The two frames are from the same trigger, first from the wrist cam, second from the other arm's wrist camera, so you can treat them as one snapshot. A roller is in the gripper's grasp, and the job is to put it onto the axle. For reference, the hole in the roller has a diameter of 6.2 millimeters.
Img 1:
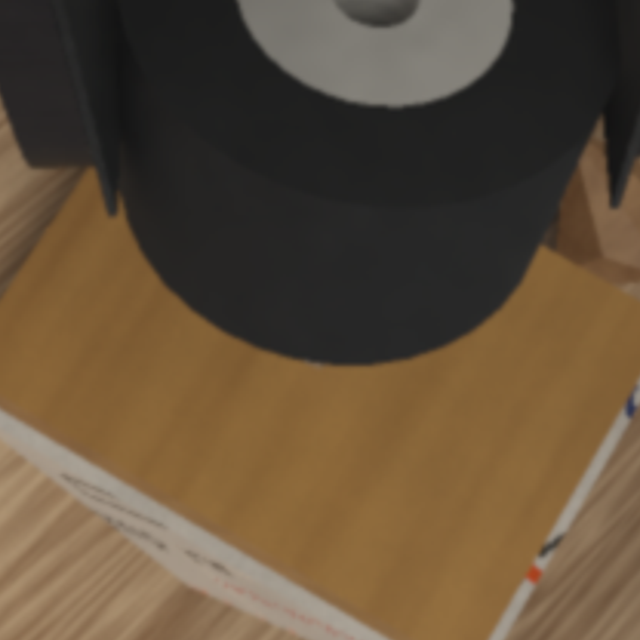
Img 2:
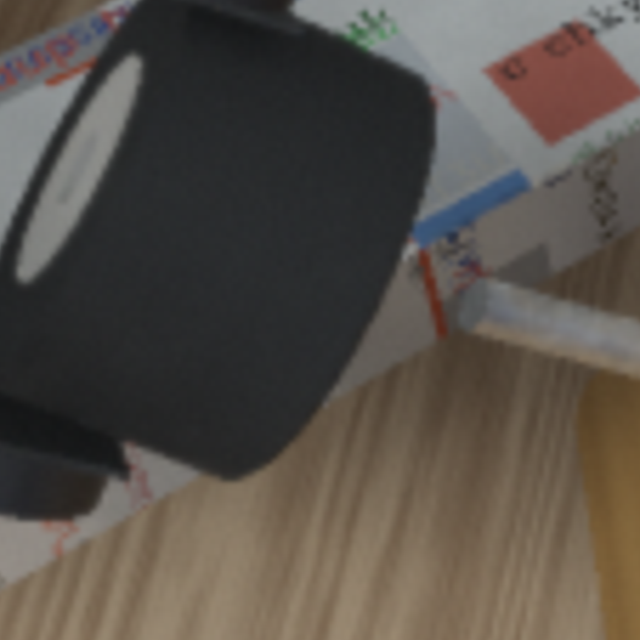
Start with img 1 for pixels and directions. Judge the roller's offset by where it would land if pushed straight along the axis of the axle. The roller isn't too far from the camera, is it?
No, it isn't.
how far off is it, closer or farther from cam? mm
closer, 3.1 mm
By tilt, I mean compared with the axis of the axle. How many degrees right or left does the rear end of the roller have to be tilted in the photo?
4.6° left.
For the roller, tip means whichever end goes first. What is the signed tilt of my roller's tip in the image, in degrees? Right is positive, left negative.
-4.6°
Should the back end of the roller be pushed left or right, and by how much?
Left, 4.6°
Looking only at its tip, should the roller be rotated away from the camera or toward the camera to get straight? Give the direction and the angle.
Away from the camera, 10.9°
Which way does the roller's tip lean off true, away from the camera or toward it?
Toward
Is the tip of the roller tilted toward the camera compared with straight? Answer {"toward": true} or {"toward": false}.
{"toward": true}
